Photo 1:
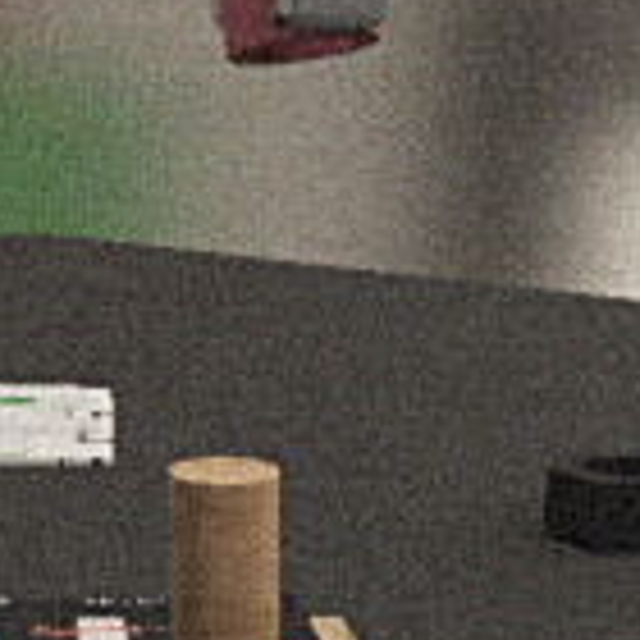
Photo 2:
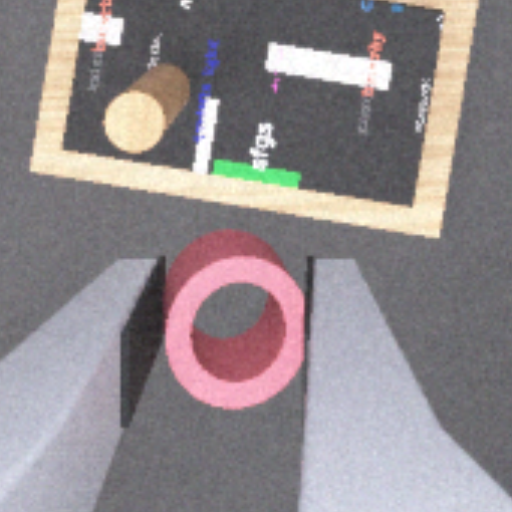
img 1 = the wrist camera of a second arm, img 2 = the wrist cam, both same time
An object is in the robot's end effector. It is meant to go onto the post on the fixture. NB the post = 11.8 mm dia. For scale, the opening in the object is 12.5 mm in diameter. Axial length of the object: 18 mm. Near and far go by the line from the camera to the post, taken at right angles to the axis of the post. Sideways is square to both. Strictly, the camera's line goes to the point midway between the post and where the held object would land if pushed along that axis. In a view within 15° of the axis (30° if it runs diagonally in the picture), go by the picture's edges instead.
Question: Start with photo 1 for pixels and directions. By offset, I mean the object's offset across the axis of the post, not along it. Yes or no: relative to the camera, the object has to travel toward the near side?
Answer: Yes
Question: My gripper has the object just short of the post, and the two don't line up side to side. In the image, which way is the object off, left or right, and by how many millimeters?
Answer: Right, 8.0 mm
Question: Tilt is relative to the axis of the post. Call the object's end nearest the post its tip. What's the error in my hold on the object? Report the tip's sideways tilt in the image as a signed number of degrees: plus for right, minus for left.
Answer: 10.4°
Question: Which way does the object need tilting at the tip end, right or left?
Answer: Left
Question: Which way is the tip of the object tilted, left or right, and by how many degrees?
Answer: Right, 10.4 degrees
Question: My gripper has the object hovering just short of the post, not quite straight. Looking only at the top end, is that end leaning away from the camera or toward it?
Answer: Away from the camera.
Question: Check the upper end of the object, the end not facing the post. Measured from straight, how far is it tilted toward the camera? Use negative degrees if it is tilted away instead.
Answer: -8.8°
